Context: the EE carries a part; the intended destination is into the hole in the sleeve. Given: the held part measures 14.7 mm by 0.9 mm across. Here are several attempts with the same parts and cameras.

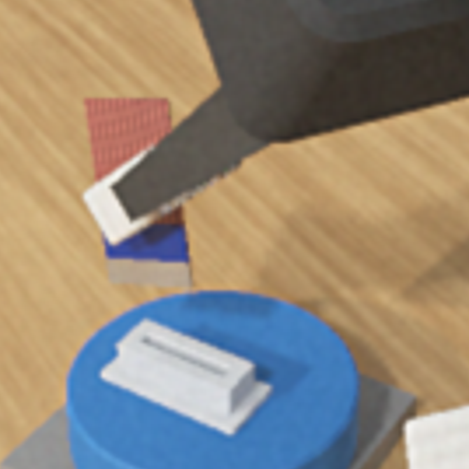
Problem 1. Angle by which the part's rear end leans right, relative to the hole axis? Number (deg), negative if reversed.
-6

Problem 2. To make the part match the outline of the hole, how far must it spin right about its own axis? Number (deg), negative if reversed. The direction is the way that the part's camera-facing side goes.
-6

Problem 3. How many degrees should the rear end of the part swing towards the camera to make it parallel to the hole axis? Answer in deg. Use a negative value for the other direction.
15

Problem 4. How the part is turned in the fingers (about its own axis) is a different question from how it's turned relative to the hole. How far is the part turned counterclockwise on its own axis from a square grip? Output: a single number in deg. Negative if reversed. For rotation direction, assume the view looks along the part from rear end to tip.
5
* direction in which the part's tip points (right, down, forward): [0.12, 0.98, 0.17]
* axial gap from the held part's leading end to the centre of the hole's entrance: 0.0131 m

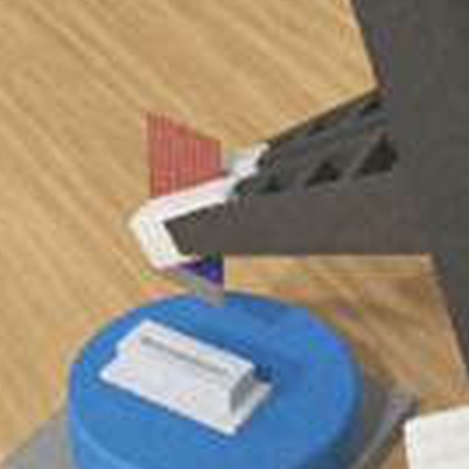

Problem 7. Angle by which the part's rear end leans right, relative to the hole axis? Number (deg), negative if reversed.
0

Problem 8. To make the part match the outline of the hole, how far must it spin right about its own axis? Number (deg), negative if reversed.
8

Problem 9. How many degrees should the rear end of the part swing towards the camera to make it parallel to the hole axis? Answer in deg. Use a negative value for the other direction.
0

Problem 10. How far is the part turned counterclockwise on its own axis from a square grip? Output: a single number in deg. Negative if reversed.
-15
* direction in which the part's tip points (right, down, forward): [0.00, 0.91, 0.42]
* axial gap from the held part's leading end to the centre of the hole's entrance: 0.0083 m
